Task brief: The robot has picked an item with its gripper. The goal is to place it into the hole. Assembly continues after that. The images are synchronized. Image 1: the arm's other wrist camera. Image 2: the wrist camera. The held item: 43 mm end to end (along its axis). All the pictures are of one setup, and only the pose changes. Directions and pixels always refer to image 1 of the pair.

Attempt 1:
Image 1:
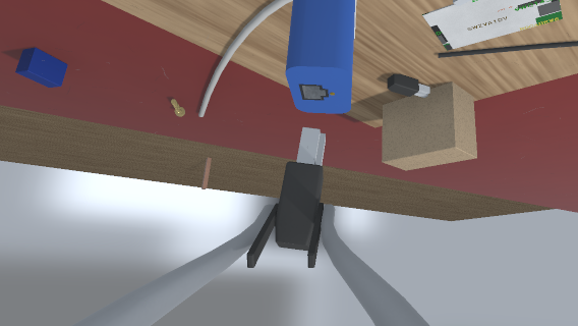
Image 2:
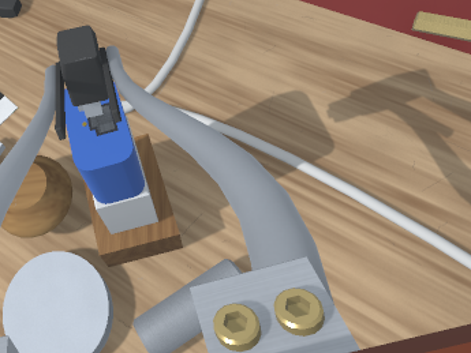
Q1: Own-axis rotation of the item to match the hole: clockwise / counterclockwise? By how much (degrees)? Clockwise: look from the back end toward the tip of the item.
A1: Counterclockwise, 2°
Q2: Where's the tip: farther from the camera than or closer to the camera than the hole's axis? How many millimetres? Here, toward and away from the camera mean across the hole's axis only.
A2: Closer, 3.3 mm
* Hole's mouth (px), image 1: (311, 92)

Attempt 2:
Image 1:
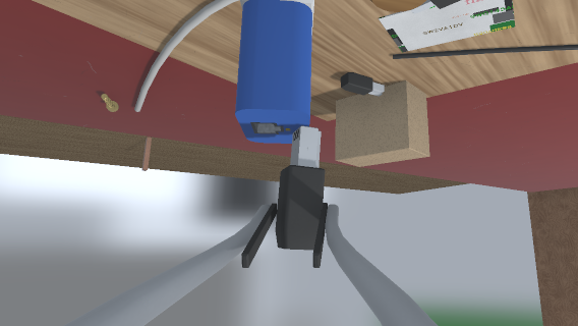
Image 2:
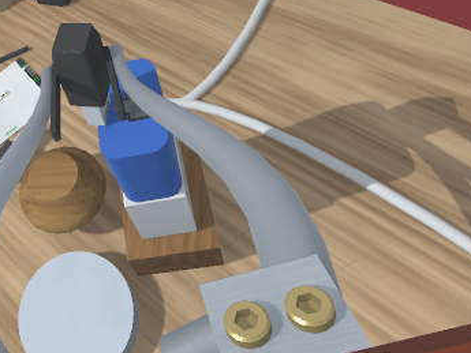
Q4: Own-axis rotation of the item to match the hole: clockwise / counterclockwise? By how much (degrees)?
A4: Counterclockwise, 15°
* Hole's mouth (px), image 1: (265, 128)

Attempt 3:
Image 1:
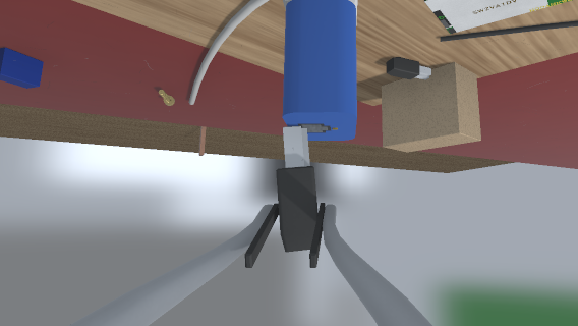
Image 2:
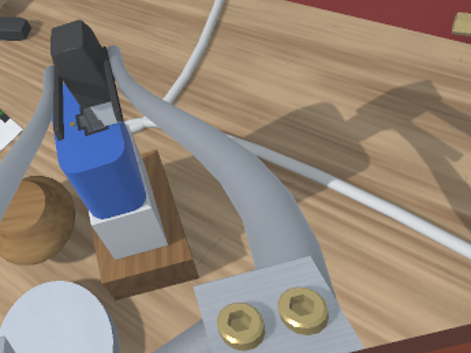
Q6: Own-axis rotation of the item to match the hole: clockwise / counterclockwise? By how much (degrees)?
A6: Counterclockwise, 8°
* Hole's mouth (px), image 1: (312, 128)

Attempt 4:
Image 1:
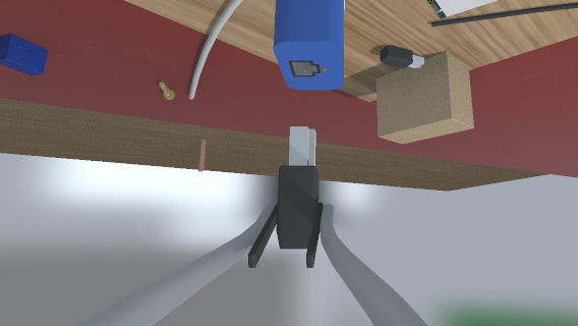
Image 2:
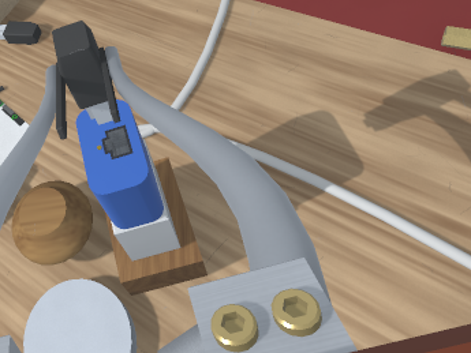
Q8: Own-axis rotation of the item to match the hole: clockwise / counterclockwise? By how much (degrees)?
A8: 0°
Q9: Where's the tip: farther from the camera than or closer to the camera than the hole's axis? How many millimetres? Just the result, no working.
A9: 0.0 mm
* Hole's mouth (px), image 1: (302, 68)

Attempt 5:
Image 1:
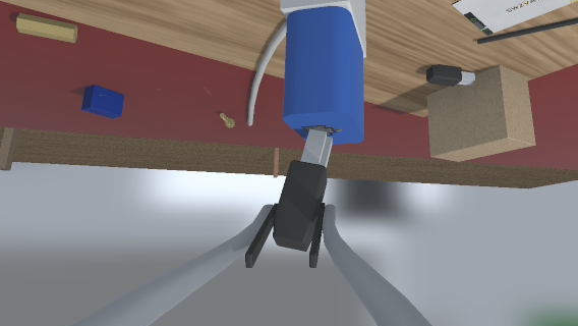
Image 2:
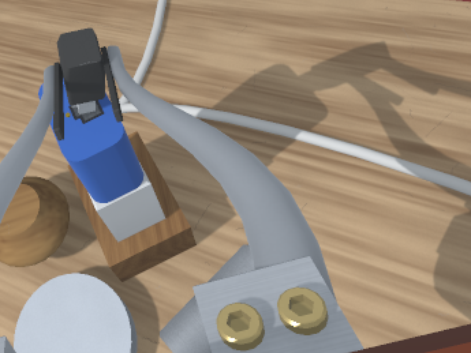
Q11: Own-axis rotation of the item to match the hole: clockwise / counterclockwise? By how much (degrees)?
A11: Counterclockwise, 11°
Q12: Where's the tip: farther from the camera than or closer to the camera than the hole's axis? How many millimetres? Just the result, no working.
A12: Farther, 1.8 mm
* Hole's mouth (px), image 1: (317, 131)
